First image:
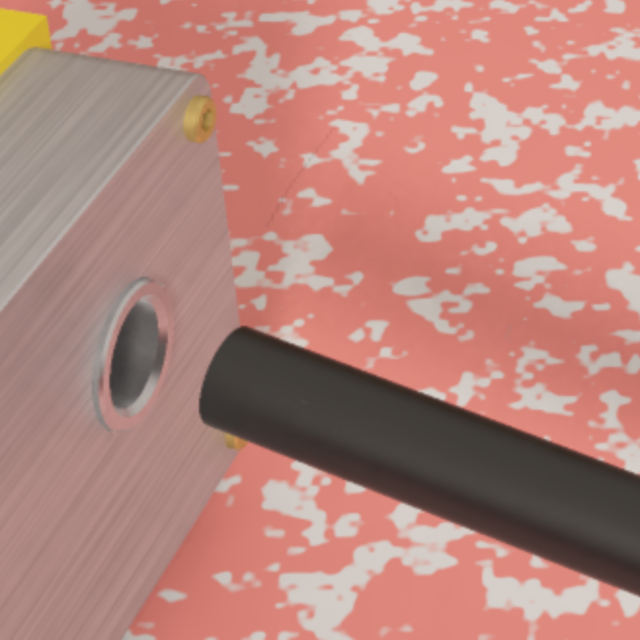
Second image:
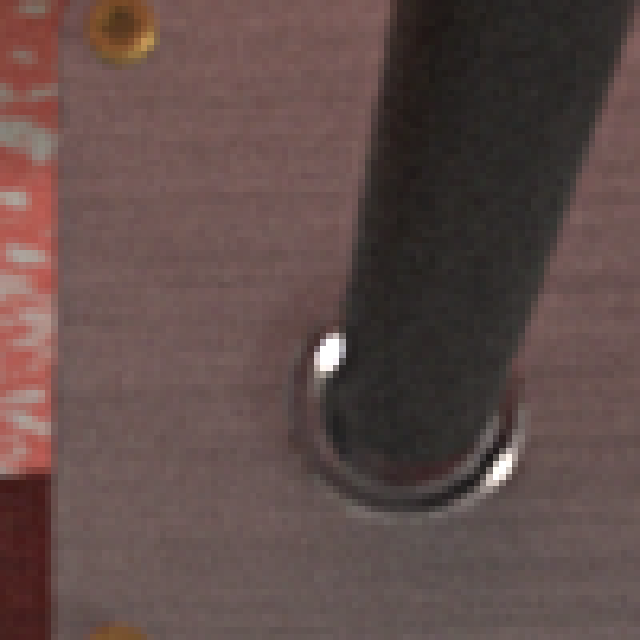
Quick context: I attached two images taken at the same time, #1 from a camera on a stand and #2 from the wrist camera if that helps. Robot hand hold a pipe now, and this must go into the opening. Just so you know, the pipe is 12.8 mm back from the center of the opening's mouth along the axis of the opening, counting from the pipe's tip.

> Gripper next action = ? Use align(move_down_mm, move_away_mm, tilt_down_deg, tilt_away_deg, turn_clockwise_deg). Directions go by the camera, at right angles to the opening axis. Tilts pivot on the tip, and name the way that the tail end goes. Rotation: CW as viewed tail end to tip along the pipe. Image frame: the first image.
align(-0.3, 2.1, -9, 2, 0)
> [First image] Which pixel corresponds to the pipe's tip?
(228, 375)
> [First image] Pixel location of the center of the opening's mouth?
(139, 355)
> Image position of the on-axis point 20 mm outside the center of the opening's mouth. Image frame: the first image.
(289, 385)
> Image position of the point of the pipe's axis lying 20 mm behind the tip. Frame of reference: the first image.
(373, 432)
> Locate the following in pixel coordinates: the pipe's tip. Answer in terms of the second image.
(417, 382)
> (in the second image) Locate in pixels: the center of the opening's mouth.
(404, 401)
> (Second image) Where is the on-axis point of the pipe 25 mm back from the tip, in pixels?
(446, 268)
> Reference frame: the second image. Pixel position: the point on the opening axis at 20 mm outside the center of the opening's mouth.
(387, 345)
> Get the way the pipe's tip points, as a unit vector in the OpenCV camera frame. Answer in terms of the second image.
[-0.17, 0.43, 0.89]
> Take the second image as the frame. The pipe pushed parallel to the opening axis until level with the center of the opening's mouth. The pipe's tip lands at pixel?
(426, 416)
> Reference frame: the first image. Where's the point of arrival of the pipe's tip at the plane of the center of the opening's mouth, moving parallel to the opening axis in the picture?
(131, 356)
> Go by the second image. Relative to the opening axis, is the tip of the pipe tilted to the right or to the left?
Left
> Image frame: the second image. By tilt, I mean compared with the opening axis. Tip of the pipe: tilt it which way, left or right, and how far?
7° to the right
